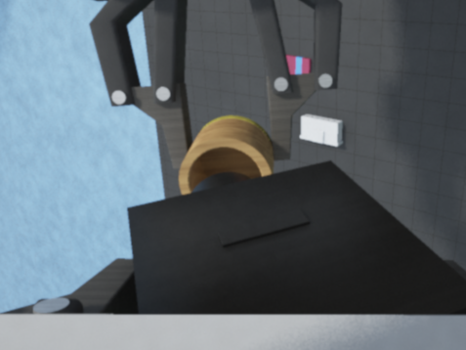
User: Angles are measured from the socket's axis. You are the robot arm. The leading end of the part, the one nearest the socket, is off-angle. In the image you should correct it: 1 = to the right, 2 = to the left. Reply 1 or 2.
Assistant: 1

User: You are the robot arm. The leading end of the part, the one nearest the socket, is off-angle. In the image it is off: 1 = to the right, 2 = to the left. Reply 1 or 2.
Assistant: 2

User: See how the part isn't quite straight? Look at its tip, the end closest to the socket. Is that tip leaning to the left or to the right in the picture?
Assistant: Left

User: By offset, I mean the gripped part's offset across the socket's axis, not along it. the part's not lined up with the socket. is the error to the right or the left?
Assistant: to the right

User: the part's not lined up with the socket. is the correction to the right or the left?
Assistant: to the left

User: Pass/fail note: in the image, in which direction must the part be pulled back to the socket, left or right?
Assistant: Left

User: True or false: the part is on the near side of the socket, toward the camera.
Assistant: True
